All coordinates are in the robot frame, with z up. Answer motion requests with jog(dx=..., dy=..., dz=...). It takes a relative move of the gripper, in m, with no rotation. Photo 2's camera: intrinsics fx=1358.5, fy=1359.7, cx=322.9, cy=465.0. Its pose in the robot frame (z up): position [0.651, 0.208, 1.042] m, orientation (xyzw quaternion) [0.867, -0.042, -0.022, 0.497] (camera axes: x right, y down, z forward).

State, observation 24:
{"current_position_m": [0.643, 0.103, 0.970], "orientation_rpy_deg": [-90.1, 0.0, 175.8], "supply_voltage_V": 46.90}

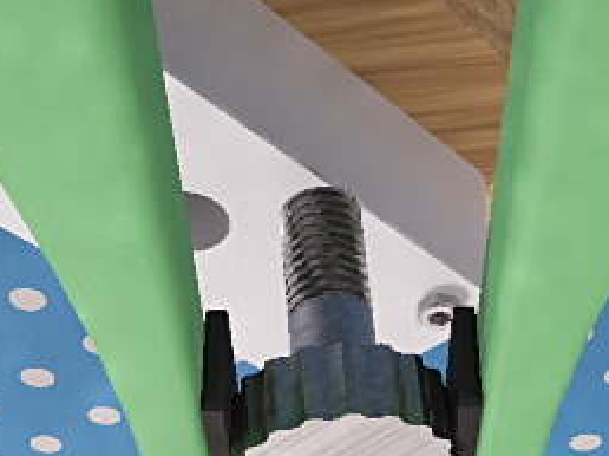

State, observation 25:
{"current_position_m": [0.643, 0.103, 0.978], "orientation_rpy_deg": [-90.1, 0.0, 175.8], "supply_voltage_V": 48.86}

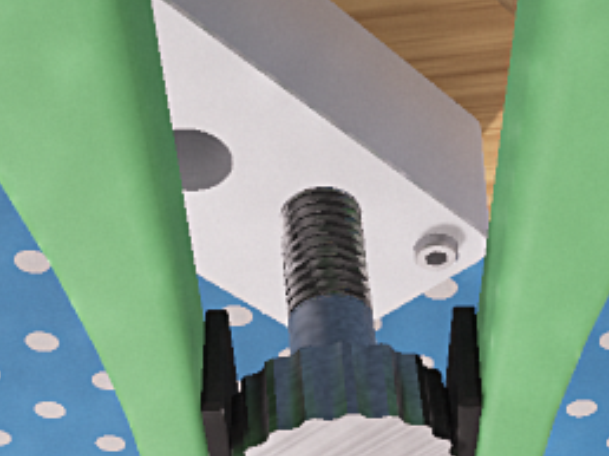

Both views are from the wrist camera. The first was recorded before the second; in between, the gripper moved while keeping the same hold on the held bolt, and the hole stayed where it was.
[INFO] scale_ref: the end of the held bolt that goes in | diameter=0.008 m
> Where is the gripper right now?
[0.643, 0.103, 0.978]

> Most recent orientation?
[-90.1, 0.0, 175.8]

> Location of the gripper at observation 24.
[0.643, 0.103, 0.970]
